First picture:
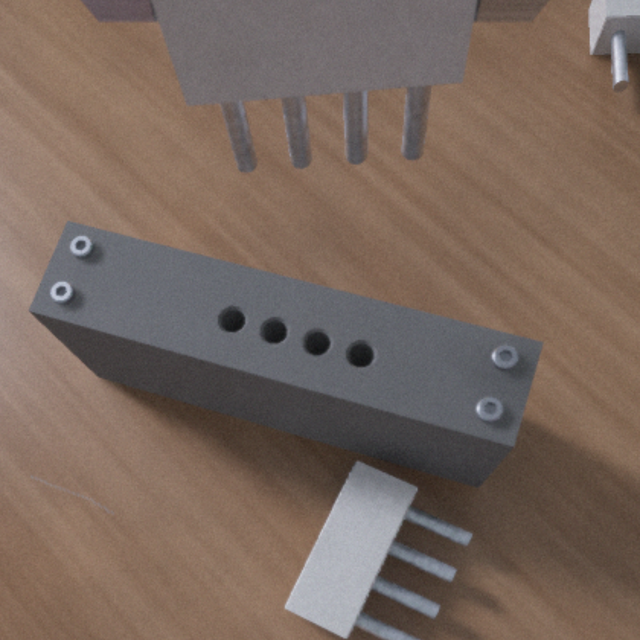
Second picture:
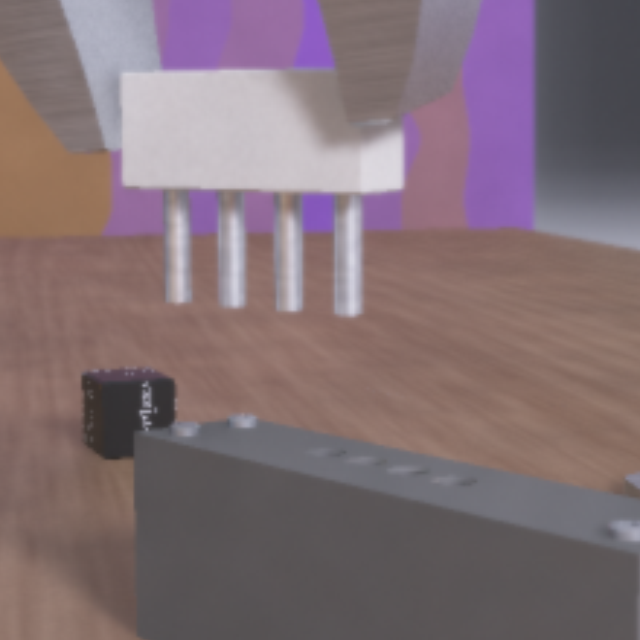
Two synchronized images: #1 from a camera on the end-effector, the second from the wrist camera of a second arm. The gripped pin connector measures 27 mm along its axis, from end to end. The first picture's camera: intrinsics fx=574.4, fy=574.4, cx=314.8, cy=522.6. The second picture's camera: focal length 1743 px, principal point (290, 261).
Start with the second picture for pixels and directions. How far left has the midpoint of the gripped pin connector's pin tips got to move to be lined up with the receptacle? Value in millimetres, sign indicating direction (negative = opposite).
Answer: -14.9
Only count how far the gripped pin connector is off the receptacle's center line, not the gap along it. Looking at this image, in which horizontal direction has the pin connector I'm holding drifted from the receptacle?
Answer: To the left.
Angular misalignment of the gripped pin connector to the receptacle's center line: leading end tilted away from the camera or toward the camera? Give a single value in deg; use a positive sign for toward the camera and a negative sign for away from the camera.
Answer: -1.0
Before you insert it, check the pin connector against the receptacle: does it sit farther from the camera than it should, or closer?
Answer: Closer
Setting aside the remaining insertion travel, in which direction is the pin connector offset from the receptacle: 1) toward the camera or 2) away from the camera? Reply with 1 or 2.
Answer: 1
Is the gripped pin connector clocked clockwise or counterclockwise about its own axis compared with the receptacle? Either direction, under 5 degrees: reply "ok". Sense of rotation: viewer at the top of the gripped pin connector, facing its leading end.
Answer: Counterclockwise
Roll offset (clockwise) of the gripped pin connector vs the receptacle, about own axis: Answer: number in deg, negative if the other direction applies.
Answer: -18.7
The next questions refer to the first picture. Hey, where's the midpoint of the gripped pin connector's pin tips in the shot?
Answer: (328, 157)
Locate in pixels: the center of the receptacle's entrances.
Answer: (296, 336)
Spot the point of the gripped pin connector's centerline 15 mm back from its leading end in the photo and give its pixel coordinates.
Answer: (321, 54)
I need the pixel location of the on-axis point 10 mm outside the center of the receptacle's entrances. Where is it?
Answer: (289, 305)
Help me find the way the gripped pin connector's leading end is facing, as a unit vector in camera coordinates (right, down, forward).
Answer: [0.09, 0.19, 0.98]
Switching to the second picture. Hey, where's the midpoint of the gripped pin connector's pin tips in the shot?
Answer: (260, 307)
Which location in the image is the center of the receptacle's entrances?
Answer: (386, 465)
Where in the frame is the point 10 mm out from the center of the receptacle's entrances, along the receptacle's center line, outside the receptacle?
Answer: (386, 385)
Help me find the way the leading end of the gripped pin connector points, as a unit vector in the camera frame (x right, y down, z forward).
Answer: [0.01, 1.00, 0.09]
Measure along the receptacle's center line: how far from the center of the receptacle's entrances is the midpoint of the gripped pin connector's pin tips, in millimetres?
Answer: 20.7 mm
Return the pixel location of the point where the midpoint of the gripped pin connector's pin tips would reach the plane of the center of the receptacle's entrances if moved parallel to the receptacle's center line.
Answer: (262, 483)
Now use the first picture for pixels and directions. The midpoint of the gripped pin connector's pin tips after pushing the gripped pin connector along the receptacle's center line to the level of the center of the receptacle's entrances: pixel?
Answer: (335, 249)
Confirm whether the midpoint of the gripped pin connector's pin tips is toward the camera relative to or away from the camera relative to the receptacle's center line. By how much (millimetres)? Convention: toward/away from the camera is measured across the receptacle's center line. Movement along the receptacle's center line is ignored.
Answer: 15.7 mm away
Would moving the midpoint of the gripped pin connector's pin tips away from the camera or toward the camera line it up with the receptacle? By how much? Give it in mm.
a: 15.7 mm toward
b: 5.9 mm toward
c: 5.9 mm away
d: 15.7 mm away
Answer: a
